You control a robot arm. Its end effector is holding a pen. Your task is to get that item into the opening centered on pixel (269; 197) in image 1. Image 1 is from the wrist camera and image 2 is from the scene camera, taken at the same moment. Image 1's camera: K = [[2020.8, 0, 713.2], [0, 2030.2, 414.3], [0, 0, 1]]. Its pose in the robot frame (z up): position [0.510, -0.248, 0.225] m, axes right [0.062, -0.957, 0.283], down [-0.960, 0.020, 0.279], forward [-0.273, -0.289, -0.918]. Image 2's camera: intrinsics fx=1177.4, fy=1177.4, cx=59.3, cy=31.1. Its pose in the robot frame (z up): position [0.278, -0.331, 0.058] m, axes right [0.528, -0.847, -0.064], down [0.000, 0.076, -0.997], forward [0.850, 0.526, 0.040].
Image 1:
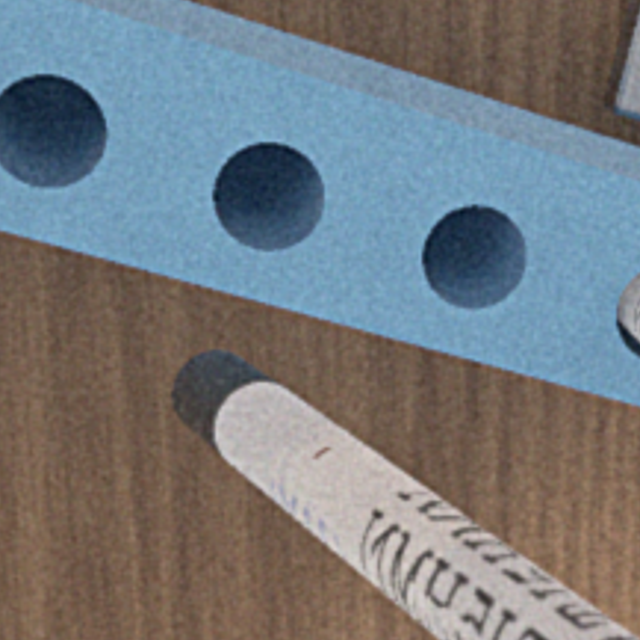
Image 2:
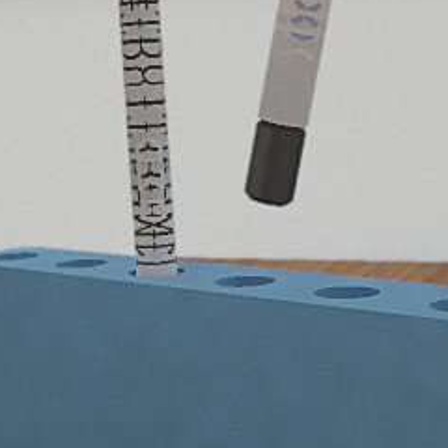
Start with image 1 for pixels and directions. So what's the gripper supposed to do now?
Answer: Tilt the pen's tail end 15° left, pivoting on its leading end. Move the pen 7.7 mm right and 14.7 mm up in the image. Then slide it straight in.
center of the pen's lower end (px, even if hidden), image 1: [210, 389]
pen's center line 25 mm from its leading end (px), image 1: [307, 464]
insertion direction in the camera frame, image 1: [-0.28, -0.28, 0.92]
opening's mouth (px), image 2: [346, 292]
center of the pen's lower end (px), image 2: [267, 201]
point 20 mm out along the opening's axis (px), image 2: [337, 173]
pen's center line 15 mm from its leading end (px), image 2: [284, 110]
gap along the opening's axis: 17.2 mm
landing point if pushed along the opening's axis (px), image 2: [275, 308]
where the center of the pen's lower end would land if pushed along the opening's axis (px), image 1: [201, 344]

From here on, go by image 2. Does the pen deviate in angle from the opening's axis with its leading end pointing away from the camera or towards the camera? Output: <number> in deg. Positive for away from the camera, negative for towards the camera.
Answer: 5

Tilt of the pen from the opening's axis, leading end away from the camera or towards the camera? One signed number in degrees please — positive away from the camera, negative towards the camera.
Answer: 5

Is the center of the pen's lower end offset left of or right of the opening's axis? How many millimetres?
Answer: 11.7 mm left

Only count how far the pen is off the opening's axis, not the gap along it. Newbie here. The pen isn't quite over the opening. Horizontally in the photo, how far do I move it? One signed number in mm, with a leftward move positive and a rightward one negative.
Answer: -11.7 mm

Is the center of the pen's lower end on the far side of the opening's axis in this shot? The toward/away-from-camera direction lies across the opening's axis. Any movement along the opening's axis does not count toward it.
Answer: no

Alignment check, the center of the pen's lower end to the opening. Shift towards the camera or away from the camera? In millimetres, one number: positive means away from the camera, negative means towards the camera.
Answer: 11.8
